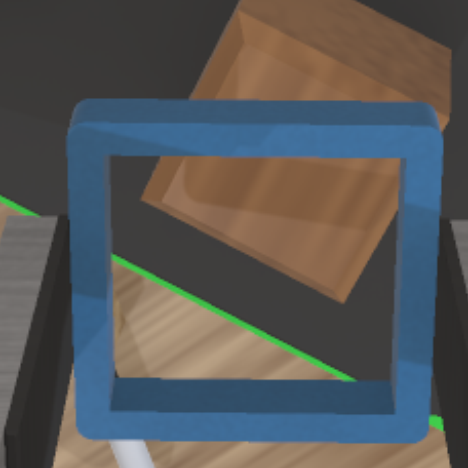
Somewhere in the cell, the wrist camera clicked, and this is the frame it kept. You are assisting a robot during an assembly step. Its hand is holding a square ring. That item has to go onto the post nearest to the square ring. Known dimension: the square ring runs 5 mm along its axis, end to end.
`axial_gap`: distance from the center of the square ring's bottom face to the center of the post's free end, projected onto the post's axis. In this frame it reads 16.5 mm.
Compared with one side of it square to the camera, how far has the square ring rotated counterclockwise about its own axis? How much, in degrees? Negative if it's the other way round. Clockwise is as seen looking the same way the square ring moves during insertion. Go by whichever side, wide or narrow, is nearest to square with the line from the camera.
0
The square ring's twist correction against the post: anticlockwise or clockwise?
The twist correction is clockwise.
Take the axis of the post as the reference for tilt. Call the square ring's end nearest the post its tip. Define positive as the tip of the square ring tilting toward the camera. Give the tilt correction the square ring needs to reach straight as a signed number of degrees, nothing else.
-2
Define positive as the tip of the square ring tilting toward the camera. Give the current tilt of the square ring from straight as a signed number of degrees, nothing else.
2
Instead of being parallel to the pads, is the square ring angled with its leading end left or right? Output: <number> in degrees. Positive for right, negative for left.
0
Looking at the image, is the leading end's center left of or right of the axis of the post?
left
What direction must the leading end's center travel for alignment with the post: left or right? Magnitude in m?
right, 0.0010 m
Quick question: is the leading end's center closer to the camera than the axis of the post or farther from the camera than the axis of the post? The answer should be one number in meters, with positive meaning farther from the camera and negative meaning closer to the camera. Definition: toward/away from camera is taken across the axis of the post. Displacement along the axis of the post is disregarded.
0.0014
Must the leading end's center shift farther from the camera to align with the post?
no
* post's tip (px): (289, 168)
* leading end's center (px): (253, 258)
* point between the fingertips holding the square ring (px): (253, 286)
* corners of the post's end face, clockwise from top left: (244, 42), (422, 133), (333, 290), (161, 201)
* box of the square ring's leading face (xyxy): [73, 96, 437, 409]
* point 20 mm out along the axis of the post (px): (263, 267)
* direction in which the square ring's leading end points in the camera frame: [0.01, -0.29, 0.96]
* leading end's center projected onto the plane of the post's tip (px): (276, 178)
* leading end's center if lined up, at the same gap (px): (268, 247)
